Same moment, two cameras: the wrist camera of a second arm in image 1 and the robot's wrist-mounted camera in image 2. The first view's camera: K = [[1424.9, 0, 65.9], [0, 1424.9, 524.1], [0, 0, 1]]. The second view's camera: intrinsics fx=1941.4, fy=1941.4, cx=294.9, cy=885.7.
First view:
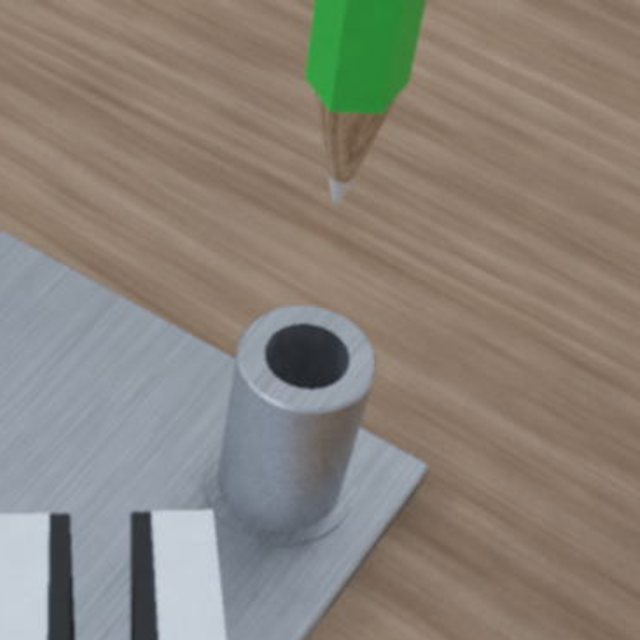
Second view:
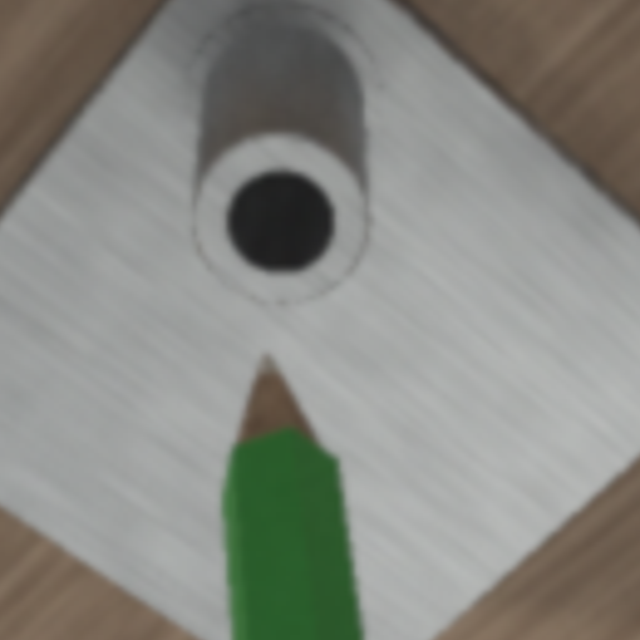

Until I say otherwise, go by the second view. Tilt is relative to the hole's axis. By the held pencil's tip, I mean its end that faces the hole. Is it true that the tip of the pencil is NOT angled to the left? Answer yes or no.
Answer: no

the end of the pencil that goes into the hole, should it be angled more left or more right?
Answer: right

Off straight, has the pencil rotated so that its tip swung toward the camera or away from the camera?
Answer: Toward the camera

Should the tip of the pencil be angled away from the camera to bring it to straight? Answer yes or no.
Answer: yes

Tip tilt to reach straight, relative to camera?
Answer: 4° away from the camera.

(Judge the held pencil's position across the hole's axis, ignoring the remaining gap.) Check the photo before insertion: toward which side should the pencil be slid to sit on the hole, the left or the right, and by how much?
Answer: The right, 1.1 mm

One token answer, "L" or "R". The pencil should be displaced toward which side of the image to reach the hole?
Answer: R
